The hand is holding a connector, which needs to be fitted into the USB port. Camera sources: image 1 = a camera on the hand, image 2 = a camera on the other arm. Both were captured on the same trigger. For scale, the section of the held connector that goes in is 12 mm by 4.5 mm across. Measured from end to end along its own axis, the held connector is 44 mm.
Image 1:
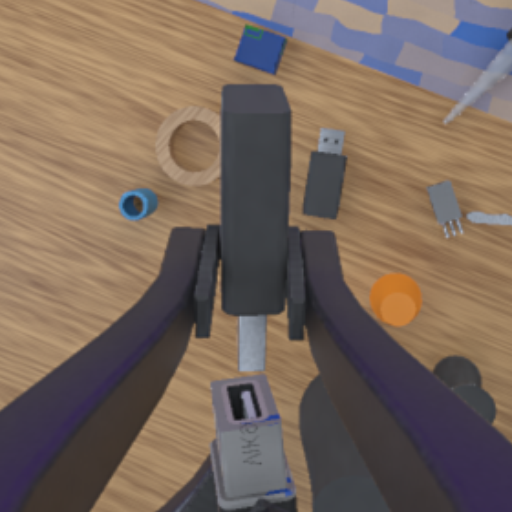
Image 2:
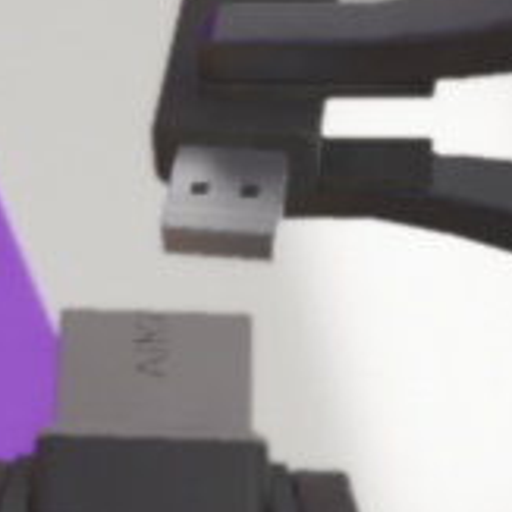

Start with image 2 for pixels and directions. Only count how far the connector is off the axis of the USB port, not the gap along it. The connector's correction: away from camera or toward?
Toward the camera.
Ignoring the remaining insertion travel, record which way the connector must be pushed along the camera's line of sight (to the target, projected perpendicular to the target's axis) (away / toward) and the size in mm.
Toward, 1.6 mm
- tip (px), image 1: (249, 351)
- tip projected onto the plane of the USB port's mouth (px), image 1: (256, 417)
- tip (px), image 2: (217, 245)
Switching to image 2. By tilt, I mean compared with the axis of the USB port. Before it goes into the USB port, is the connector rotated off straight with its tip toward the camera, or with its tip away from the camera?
It's rotated with its tip toward the camera.
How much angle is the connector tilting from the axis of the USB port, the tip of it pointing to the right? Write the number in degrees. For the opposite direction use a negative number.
-7.7
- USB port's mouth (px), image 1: (243, 401)
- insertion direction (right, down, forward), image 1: [0.09, 0.96, 0.28]
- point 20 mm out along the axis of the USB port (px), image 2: (161, 179)
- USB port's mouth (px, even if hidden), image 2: (155, 340)
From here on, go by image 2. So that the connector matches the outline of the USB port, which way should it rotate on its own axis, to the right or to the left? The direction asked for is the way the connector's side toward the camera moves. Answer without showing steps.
right
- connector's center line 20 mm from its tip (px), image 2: (242, 110)
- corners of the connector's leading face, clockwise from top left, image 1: (235, 332), (260, 332), (265, 371), (237, 372)
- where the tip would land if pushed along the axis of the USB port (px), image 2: (216, 350)
